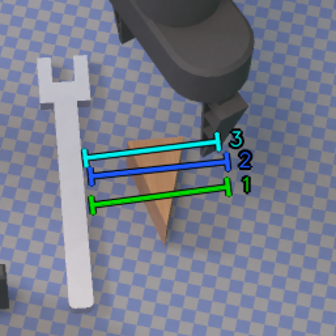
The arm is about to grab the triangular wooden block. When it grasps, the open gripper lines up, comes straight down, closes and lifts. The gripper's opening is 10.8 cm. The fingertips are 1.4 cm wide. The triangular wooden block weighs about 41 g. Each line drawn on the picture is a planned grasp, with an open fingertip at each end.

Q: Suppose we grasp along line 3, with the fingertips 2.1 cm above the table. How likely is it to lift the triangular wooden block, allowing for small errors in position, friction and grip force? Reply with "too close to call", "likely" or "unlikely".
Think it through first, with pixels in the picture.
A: Open fingertips: [85, 158] and [217, 141]
Way in: clear.
The fingers overlap it by 1.7 cm from their tips.
Width at the pads: 4.4 cm
Once gripped, the pads press on it head-on.
Weight: about 41 g
Center of mass: [158, 178], 2.4 cm horizontally from the middle of where it's gripped
The pads can hold that.
Answer: likely
